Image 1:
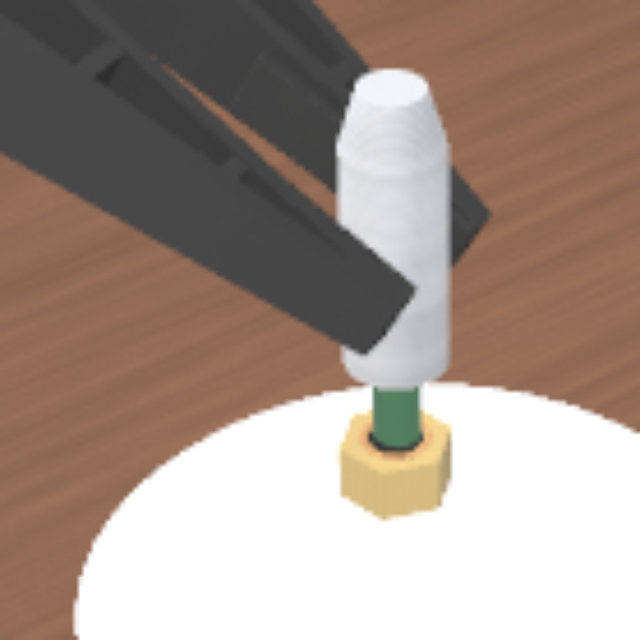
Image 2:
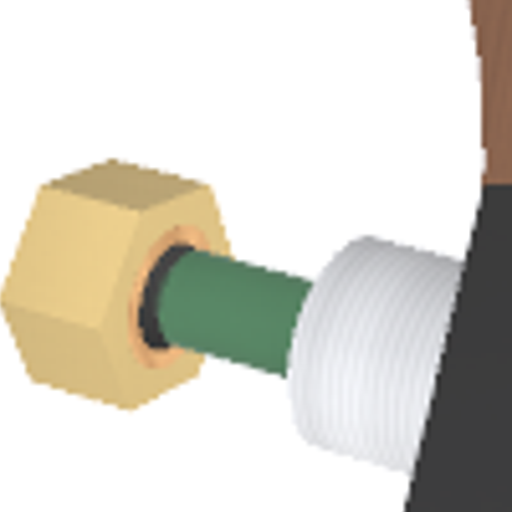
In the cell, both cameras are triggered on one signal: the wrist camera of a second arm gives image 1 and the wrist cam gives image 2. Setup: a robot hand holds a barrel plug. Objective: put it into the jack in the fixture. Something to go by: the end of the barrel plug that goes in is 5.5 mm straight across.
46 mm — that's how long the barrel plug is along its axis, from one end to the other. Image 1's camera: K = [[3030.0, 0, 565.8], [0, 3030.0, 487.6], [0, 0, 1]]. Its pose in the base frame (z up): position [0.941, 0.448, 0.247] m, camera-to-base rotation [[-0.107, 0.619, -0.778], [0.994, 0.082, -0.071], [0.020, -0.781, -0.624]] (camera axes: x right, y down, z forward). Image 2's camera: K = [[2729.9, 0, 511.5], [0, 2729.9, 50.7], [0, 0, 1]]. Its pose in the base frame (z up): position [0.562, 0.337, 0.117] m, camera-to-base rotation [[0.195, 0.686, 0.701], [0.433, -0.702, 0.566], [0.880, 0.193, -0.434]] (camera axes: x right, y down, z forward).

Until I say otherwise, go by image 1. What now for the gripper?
It's lined up and straight, so slide it straight in.
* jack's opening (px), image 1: x=395, y=437
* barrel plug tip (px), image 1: x=398, y=437
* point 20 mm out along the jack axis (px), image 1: x=392, y=292
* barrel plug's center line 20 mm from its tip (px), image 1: x=395, y=291
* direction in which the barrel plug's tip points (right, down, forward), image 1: [-0.02, 0.78, 0.62]
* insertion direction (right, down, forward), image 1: [-0.02, 0.78, 0.62]
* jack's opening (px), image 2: x=170, y=296
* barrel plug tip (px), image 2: x=176, y=294
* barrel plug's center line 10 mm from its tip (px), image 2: x=330, y=337
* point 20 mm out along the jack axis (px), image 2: x=488, y=386
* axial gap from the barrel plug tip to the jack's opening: 0 mm
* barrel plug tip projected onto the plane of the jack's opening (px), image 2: x=173, y=294
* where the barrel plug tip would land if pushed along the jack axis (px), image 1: x=398, y=438
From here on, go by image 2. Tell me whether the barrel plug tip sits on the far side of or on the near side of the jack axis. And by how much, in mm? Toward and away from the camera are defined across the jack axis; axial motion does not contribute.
0 mm
